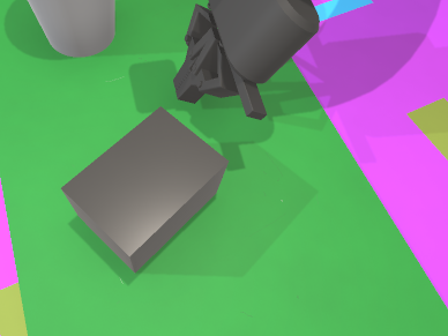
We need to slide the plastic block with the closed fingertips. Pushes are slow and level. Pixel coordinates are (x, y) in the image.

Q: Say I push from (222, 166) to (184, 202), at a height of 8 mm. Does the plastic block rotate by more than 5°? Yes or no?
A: Yes
